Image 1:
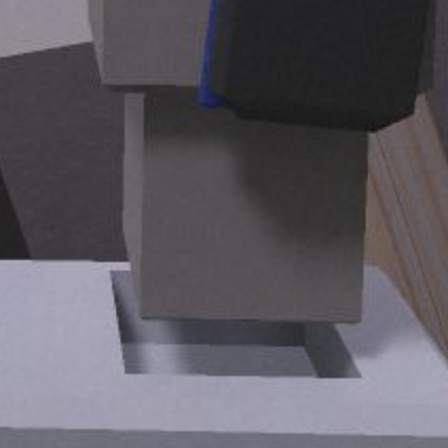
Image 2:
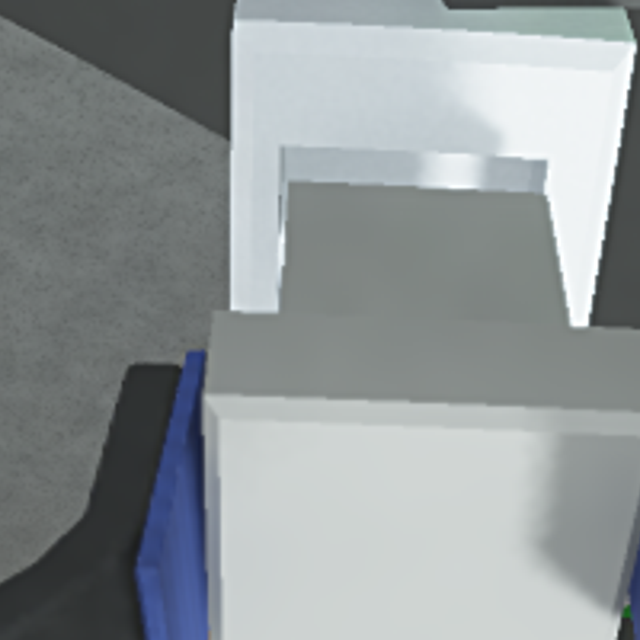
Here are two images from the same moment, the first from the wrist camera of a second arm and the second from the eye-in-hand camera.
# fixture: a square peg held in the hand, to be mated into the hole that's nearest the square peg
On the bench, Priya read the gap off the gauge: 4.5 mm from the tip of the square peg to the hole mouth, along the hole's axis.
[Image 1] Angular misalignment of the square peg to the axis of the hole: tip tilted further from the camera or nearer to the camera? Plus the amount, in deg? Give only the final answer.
0 deg

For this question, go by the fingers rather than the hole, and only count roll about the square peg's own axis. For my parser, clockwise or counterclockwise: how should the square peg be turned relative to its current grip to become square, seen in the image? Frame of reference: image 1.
counterclockwise

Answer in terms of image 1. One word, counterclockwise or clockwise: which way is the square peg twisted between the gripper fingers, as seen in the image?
clockwise

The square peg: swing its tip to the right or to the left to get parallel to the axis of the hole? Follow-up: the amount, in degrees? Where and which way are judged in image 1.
0 deg
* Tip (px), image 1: (231, 275)
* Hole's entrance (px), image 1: (224, 319)
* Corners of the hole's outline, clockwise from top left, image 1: (109, 270), (306, 273), (363, 378), (125, 374)
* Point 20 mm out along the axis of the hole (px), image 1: (229, 120)
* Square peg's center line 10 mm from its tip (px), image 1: (234, 176)
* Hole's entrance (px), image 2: (406, 262)
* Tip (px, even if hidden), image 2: (409, 288)
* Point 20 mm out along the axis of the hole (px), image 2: (412, 419)
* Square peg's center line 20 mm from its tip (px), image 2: (416, 454)
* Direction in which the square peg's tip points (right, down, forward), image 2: [-0.03, -0.68, 0.74]
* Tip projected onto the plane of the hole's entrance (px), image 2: (408, 256)
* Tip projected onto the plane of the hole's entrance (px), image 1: (230, 320)

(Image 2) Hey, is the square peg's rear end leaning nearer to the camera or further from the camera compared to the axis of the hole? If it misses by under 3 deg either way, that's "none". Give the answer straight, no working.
none
